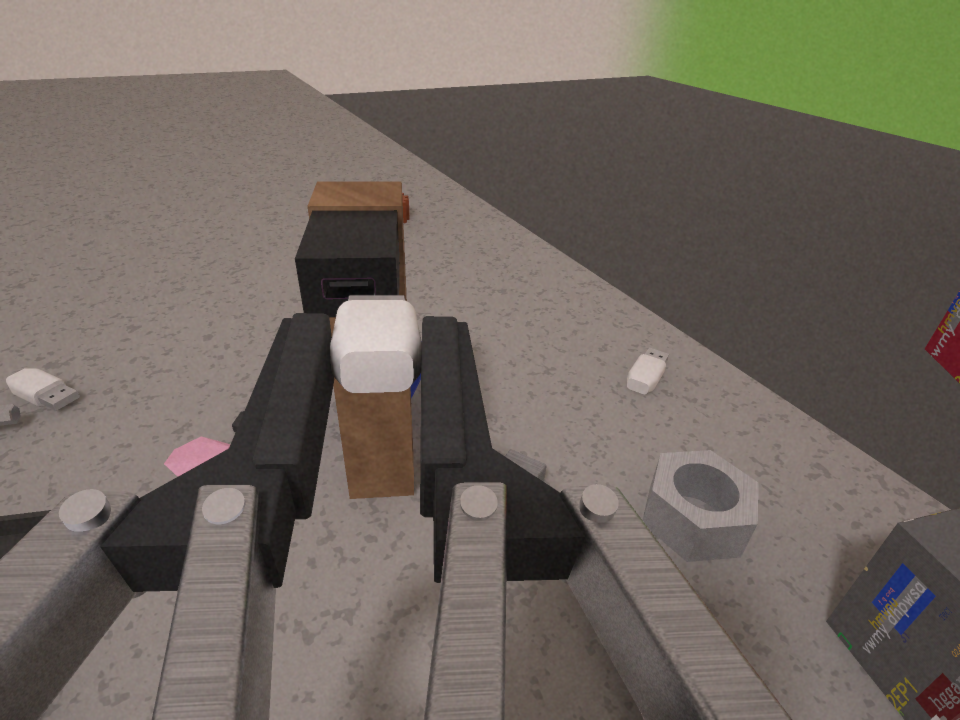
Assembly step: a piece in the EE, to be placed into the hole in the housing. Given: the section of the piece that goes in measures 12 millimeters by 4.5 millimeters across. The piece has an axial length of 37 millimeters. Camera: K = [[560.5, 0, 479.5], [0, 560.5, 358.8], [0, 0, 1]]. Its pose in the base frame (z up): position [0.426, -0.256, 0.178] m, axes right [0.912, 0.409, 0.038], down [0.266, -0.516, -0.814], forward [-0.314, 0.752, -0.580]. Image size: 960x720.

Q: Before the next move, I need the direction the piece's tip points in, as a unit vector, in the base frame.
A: [-0.54, 0.81, -0.23]

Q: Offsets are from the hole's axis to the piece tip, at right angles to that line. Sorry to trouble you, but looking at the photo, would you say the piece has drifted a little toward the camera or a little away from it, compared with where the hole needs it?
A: toward

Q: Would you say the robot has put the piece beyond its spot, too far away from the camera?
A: No

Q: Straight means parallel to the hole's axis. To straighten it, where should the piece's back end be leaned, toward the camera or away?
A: It should be leaned away from the camera.

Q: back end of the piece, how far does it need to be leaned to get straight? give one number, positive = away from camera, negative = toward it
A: +13°

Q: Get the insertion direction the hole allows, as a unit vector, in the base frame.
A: [-0.51, 0.86, 0.00]

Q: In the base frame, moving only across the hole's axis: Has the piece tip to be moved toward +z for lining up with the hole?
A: no

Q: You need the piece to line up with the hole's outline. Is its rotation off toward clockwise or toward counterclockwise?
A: It's off toward clockwise.

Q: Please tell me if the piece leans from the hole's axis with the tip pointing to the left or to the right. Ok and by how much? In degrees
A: left, 1°

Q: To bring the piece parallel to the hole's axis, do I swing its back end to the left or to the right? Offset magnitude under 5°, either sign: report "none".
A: none

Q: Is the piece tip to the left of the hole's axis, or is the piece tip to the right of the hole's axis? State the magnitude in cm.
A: right, 0.7 cm

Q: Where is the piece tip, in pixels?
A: [376, 305]

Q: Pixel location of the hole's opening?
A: [348, 288]

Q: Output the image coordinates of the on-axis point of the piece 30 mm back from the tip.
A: [377, 355]

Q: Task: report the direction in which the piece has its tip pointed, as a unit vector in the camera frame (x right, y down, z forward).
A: [-0.17, -0.38, 0.91]

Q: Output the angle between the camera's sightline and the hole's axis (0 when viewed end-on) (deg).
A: 29°

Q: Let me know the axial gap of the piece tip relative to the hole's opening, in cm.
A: 2.0 cm

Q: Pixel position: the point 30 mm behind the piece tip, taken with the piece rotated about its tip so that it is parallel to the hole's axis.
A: [370, 390]

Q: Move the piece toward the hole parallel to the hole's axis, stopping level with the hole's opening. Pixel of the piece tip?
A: [380, 264]
